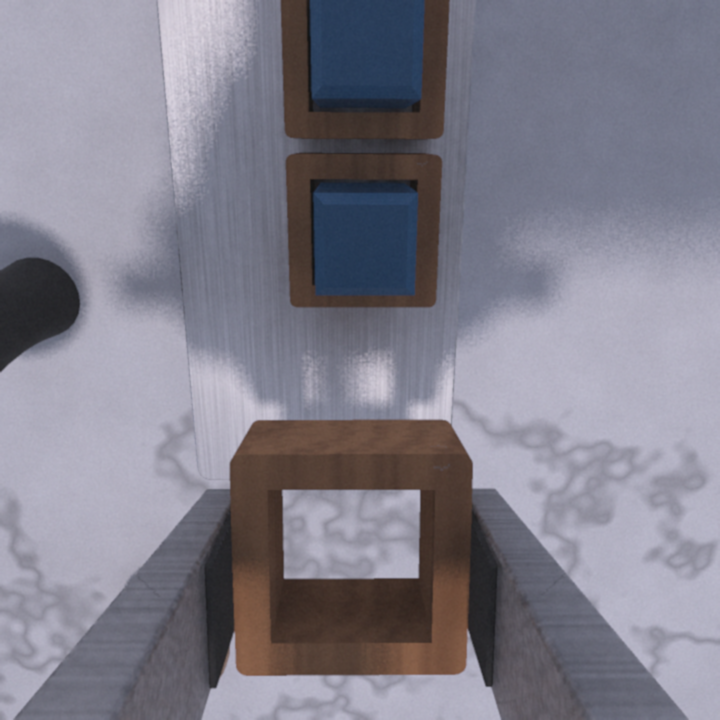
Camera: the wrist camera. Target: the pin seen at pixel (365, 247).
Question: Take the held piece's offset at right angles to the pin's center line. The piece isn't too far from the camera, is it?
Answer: Yes, it is.
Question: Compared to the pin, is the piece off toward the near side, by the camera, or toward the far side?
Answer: Toward the far side, 40.6 mm.
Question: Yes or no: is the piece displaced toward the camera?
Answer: No
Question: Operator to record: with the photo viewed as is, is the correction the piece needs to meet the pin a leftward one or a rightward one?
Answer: Rightward
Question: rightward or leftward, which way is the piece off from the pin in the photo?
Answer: leftward
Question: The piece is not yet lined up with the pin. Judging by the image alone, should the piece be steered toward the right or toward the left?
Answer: Toward the right
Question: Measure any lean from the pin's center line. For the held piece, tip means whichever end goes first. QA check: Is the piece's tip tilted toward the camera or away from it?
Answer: The tip is tilted 9° away from the camera.
